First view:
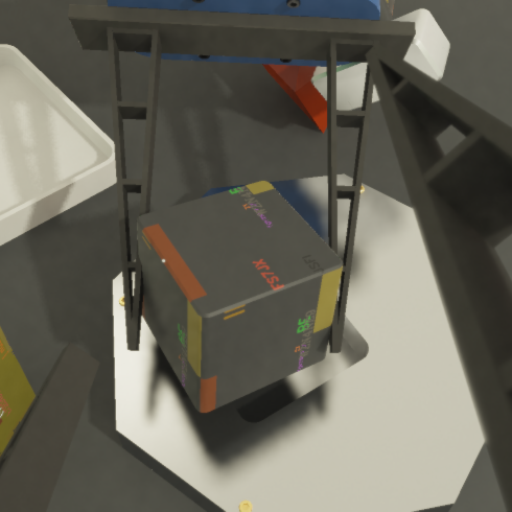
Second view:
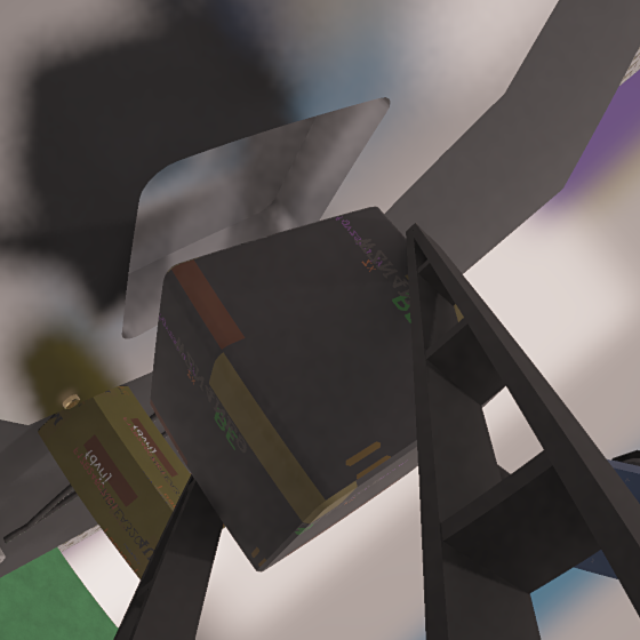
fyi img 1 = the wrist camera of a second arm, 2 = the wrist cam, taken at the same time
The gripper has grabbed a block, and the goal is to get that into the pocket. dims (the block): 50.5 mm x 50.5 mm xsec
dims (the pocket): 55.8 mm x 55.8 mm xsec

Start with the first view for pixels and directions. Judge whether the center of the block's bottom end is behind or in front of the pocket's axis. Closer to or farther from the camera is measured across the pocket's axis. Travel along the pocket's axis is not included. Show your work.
The first view: leading end at (232, 335), pocket at (273, 331)
The second view: leading end at (255, 308), pocket at (248, 221)
Let g be the gap along the axis, d the offset away from the first view's camera, and s the offset to the right in the first view
s ≈ -15.1 mm
In the first view it looks -2.1 mm out along the axis: 0.51 g + 0.86 d + 0.05 s = -2.1
In the second view it looks 15.8 mm out along the axis: 0.93 g - 0.34 d - 0.15 s = 15.8
Solving: g = 11.5 mm, d = -8.4 mm
Answer: in front
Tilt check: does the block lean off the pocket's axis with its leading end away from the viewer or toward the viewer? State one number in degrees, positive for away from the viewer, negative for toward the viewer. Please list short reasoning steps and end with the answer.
If it were straight, the block would be seen about 31° from end-on
It's seen about 41° from end-on
Its rear end leans 41 - 31 = 10° away from the viewer, so its leading end points toward the viewer
Answer: -10
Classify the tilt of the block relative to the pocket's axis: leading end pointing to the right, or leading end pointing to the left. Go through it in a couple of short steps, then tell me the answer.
Leading end at (232, 335)
30 mm back along its center line: (236, 275)
If it were straight, that would be at (231, 288)
The difference has a component of 4.7 px to the right
At about 3.02 px/mm, that's 4.7 / 3.02 = 1.6 mm
Its rear end leans asin(1.6 / 30) = 3° that way, so its leading end points to the left
Answer: left
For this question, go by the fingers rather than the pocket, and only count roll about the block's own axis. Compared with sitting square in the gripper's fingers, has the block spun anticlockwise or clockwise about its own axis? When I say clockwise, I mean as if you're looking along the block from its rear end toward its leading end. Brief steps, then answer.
Across its leading end, its midline runs from (169, 360) to (289, 312)
Square in the fingers, that would run from (164, 333) to (299, 337)
So it's rolled about 30° anticlockwise
Answer: anticlockwise
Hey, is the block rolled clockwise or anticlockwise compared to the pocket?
clockwise
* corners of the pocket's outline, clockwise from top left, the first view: (174, 311), (293, 251), (374, 351), (248, 428)
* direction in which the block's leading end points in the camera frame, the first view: [-0.10, 0.79, 0.61]
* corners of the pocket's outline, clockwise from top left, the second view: (144, 173), (399, 93), (303, 247), (120, 345)
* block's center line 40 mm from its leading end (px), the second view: (364, 457)
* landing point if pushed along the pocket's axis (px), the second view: (226, 269)
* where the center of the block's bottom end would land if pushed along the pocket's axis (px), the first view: (233, 351)
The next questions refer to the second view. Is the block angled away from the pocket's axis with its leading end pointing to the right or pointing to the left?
right
